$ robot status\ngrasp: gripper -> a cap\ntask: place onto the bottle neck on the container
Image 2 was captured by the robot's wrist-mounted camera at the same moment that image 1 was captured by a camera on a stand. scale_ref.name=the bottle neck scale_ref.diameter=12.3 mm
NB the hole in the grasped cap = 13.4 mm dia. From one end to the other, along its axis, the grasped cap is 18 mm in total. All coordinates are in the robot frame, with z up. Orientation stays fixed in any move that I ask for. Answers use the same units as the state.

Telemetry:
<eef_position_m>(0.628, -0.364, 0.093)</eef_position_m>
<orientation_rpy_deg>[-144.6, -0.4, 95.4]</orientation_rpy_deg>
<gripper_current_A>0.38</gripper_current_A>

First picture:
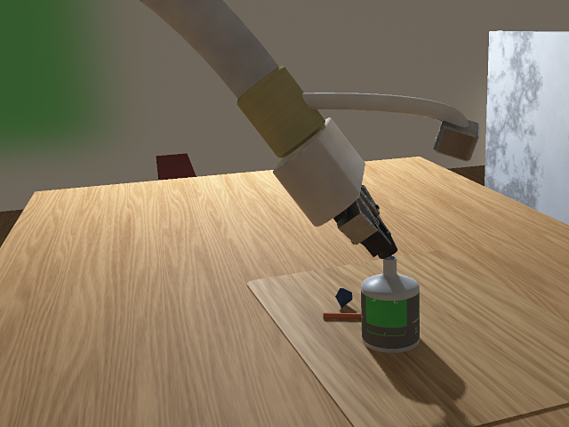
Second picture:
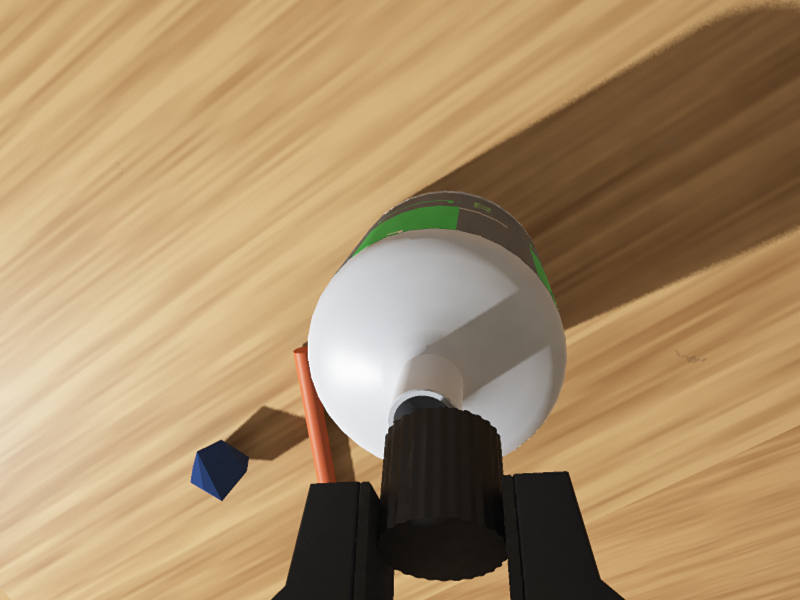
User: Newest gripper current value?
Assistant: 0.38 A
